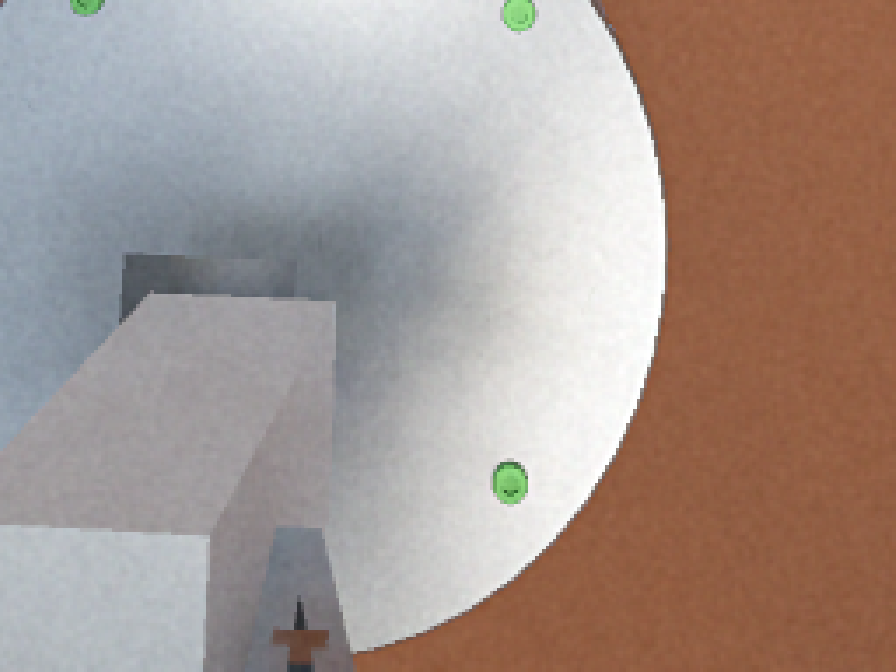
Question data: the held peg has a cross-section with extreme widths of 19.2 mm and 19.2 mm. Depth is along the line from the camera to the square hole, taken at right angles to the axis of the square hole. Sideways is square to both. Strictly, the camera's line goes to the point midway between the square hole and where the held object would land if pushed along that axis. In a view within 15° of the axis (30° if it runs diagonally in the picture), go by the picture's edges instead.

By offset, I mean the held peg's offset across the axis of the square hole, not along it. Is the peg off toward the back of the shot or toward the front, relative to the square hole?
Toward the front
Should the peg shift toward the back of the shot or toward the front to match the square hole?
Toward the back
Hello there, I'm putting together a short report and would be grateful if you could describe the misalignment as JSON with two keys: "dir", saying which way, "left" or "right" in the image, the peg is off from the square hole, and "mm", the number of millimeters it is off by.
{"dir": "right", "mm": 5.5}
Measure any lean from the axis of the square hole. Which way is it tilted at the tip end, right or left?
right
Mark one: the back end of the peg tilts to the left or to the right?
left
